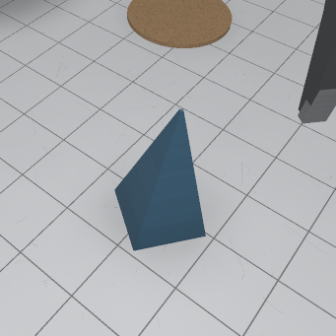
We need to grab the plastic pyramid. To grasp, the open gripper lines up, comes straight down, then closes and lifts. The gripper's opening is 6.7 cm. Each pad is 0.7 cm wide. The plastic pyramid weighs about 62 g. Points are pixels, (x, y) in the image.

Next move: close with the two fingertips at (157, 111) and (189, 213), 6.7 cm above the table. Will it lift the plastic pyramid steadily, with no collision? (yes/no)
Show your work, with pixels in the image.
Way in: clear.
The fingers overlap it by 2.4 cm from their tips.
Width at the pads: 1.4 cm
Once gripped, the pads press on it about 15° from head-on.
Weight: about 62 g
Center of mass: (162, 191), 0.3 cm horizontally from the middle of where it's gripped
The pads can hold that.
Answer: yes
